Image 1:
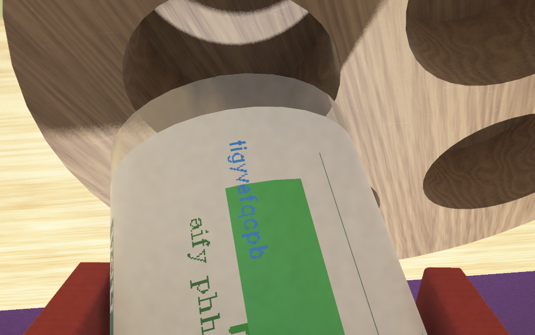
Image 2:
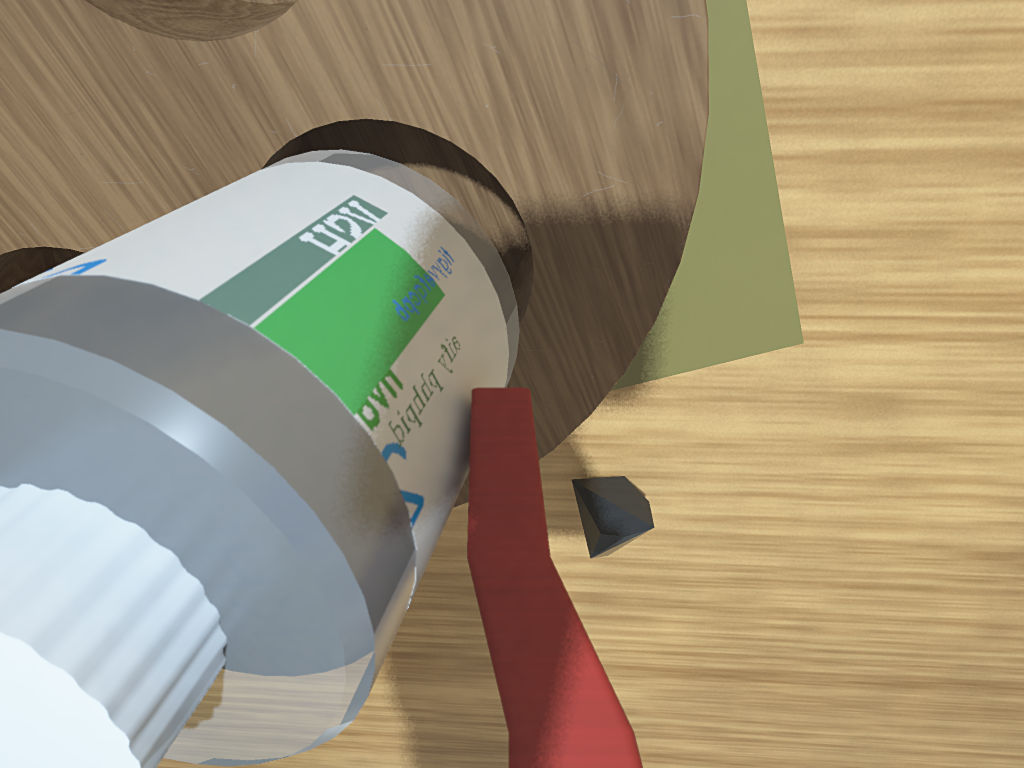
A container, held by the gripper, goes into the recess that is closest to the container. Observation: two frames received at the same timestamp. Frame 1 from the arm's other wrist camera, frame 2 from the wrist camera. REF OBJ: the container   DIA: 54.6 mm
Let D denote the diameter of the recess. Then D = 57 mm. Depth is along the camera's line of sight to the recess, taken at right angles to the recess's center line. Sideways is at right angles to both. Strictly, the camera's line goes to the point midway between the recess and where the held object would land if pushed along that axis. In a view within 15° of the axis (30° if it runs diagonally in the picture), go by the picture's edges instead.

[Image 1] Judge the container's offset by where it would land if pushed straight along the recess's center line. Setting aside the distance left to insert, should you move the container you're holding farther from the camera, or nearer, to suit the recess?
Nearer
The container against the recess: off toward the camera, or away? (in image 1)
away
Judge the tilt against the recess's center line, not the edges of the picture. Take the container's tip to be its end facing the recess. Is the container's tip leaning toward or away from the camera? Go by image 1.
It's leaning toward the camera.
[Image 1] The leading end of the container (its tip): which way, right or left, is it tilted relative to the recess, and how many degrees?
Left, 9°
